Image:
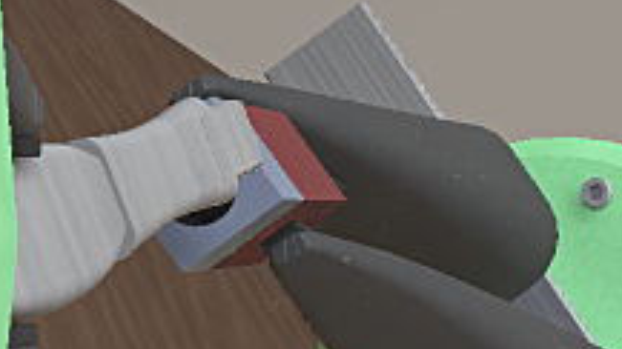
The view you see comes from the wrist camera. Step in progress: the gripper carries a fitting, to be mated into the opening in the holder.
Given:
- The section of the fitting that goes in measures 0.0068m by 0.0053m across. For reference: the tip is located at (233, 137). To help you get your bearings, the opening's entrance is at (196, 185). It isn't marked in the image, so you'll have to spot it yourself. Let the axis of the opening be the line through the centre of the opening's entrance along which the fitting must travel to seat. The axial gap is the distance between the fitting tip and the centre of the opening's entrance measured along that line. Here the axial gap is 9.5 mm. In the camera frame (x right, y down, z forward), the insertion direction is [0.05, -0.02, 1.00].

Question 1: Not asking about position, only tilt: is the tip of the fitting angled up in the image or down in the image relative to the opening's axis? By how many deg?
up, 9.6°
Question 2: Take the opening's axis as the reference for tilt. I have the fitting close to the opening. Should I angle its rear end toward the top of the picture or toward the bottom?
Top
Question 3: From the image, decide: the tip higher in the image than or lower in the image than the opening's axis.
higher
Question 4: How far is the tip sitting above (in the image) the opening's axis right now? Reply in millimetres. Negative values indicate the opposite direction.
4.0
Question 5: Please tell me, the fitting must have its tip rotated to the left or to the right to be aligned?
To the left.
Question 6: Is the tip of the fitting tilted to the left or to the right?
The tip is tilted to the right.
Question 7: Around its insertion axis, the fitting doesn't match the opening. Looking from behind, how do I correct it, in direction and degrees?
Counter-clockwise by 17.1°
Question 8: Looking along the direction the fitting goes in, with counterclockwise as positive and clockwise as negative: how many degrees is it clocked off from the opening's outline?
-17.1°
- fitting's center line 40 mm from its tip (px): (66, 214)
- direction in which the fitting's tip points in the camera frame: [0.12, -0.19, 0.98]
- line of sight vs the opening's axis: 14.0°
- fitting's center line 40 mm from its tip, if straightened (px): (102, 119)
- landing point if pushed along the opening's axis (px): (257, 141)
